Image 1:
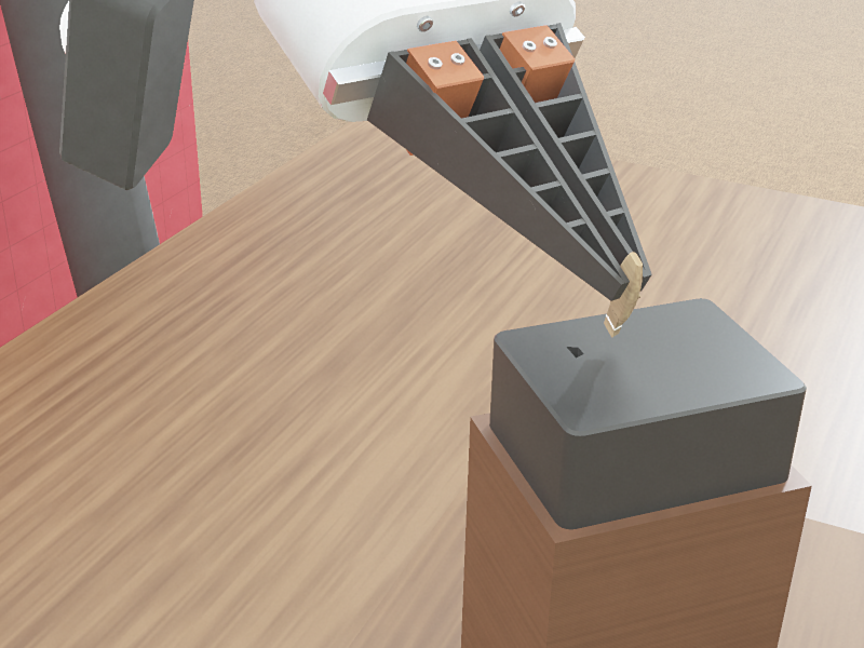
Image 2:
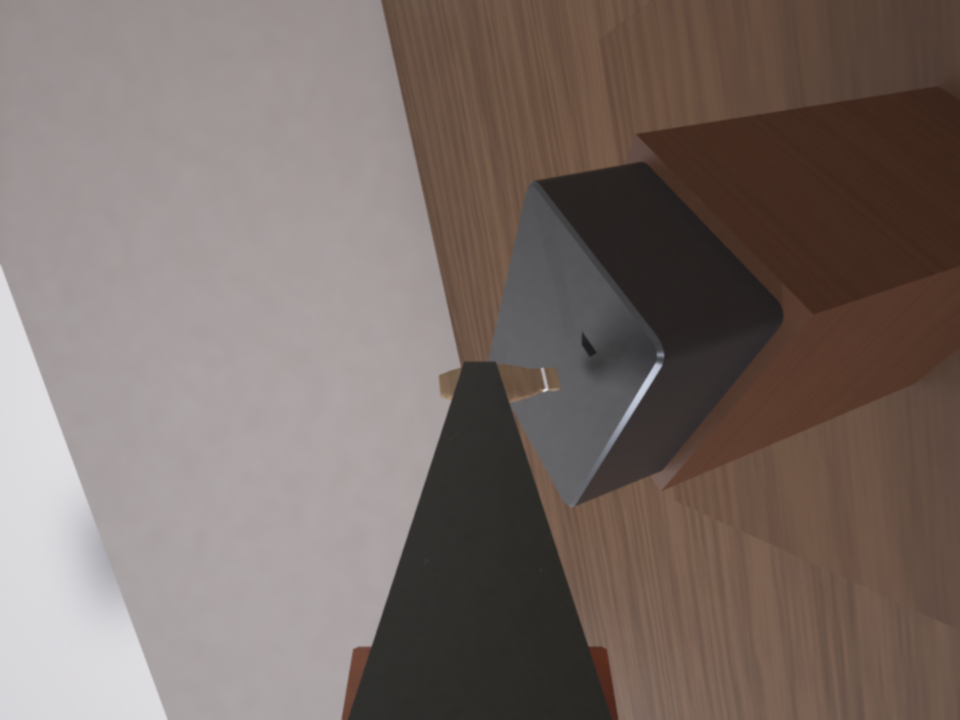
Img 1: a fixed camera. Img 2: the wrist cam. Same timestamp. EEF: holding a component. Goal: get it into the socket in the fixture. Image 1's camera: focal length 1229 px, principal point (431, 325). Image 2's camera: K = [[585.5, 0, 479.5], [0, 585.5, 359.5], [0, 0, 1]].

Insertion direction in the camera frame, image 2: [0.90, -0.26, 0.34]
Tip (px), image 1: (612, 330)
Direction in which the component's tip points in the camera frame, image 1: [-0.13, 0.69, 0.71]
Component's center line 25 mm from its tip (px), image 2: (452, 385)
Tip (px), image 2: (557, 381)
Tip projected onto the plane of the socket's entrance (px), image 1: (610, 345)

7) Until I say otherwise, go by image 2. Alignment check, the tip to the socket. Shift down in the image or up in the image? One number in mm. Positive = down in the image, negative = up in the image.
-5.6

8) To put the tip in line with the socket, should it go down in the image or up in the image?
Up
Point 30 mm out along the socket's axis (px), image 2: (465, 383)
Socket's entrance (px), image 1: (576, 351)

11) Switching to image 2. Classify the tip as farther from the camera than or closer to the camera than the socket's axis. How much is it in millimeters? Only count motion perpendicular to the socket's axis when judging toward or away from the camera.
Farther, 9.4 mm

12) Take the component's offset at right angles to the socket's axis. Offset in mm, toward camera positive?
-9.4 mm
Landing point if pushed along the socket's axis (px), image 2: (575, 375)

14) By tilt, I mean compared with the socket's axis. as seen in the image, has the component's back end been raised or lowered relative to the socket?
it's been raised.
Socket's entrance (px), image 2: (587, 346)
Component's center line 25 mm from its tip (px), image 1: (633, 266)
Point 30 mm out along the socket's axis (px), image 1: (584, 257)

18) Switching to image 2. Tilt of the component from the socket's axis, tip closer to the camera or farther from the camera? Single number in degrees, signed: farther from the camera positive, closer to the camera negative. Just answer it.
-10

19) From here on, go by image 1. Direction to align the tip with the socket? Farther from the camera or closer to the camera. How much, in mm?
Closer, 5.4 mm
